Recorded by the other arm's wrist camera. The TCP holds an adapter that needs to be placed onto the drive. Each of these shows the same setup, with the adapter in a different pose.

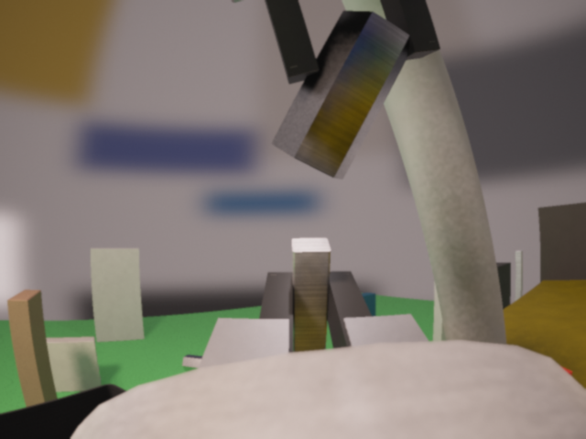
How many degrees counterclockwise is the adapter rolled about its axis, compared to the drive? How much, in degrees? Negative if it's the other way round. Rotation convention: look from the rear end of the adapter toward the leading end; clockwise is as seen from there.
+7

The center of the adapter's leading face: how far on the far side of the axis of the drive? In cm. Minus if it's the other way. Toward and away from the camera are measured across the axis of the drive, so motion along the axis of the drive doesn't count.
-0.2

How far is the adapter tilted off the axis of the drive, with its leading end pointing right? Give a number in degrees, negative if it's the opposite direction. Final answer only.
-27
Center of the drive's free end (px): (310, 244)
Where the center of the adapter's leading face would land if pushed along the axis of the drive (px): (307, 246)
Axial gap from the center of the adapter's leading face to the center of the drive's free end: 2.9 cm

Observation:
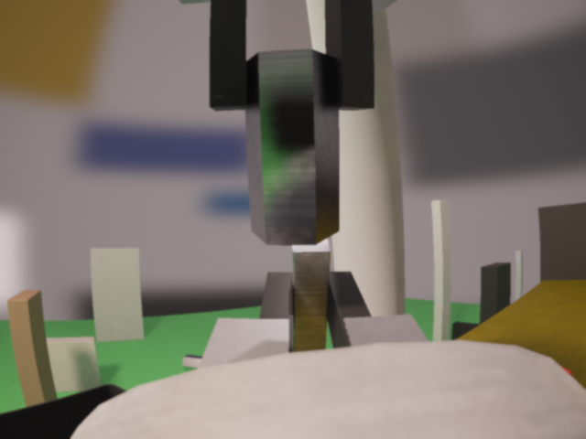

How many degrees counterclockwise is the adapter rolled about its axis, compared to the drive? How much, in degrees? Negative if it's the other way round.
-6

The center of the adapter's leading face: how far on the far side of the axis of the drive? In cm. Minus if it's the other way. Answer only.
-1.5

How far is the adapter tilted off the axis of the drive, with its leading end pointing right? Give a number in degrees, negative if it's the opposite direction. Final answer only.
+1
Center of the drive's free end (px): (310, 244)
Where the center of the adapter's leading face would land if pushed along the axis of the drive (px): (294, 261)
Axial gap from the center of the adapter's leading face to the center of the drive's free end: 0.9 cm

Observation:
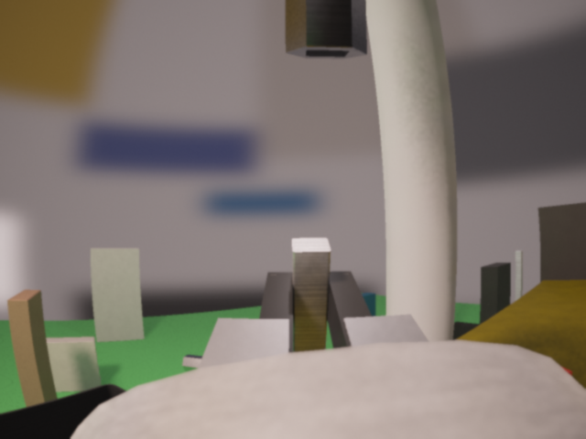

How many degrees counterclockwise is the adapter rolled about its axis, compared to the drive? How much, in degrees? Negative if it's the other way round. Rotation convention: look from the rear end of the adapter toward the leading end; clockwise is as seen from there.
-2

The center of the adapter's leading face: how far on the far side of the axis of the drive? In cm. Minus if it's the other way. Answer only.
0.0

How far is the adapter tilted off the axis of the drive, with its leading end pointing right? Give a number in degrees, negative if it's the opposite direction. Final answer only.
0
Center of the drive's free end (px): (310, 244)
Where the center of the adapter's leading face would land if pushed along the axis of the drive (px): (324, 245)
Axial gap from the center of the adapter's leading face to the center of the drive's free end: 6.4 cm

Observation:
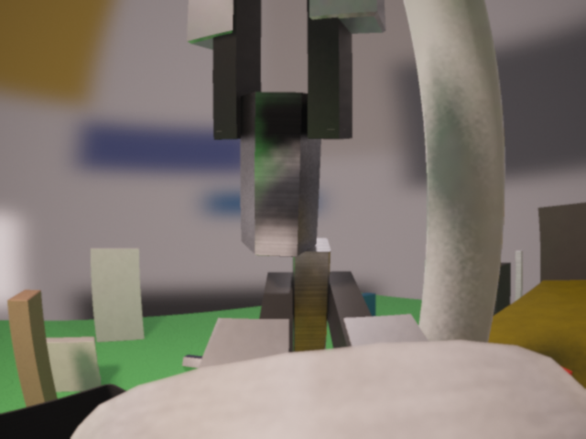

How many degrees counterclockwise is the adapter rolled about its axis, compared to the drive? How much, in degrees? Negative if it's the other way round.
-2

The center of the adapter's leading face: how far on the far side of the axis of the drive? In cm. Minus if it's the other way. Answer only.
0.0

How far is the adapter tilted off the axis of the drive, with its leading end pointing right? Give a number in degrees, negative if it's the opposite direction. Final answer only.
-2
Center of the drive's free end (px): (310, 244)
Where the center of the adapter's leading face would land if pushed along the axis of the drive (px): (278, 245)
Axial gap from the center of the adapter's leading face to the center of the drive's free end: 0.1 cm

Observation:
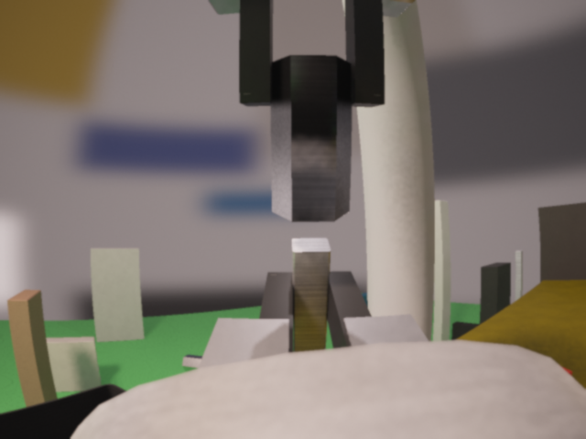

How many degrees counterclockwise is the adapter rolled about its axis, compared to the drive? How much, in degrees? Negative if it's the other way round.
0

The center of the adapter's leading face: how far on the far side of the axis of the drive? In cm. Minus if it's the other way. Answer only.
0.0

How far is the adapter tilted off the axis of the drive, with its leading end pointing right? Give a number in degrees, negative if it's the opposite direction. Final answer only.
0
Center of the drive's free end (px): (310, 244)
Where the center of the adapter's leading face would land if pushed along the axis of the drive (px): (310, 244)
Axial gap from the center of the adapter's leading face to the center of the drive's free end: 1.2 cm

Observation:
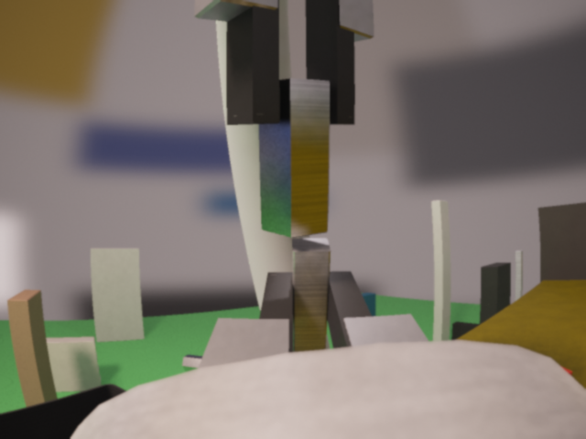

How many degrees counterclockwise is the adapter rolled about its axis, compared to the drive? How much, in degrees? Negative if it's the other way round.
+22

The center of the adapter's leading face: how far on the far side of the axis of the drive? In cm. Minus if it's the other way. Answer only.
+0.5

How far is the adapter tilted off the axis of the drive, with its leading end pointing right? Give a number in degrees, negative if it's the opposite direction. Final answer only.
0
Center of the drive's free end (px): (310, 244)
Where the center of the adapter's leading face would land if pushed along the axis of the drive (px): (296, 239)
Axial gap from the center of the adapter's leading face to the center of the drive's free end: 0.5 cm

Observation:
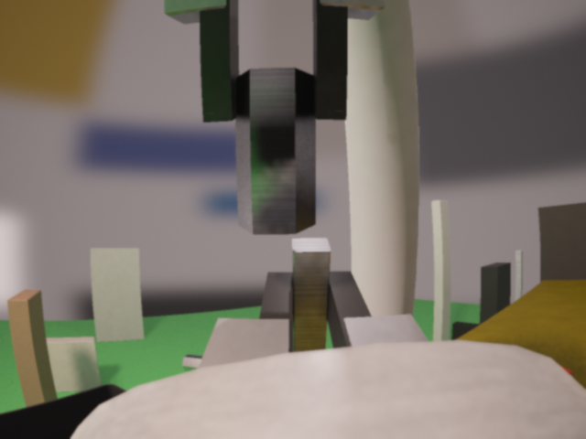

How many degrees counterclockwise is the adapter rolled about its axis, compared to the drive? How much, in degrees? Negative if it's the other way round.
-1

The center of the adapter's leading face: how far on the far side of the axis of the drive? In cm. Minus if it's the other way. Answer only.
-0.1

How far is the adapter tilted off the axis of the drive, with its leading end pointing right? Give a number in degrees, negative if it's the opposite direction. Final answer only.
0
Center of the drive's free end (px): (310, 244)
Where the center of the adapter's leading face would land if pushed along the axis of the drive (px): (277, 246)
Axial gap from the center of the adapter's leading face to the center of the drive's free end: 0.7 cm

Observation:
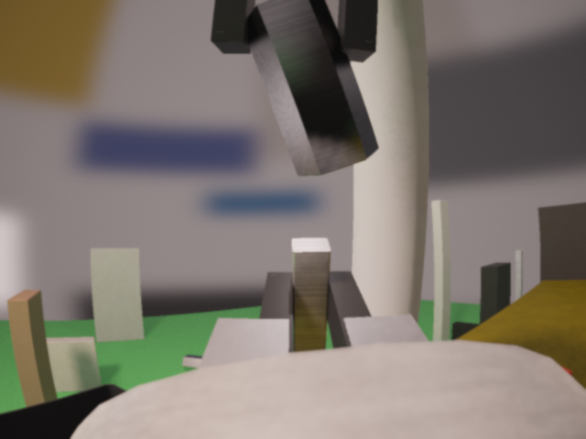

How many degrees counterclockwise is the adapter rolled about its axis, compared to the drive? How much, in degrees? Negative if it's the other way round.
-2

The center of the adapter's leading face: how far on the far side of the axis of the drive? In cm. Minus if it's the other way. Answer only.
-0.8

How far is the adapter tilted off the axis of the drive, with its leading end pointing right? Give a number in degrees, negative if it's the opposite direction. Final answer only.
+19
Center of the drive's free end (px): (310, 244)
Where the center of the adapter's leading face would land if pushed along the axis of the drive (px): (336, 254)
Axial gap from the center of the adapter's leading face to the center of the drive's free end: 2.9 cm
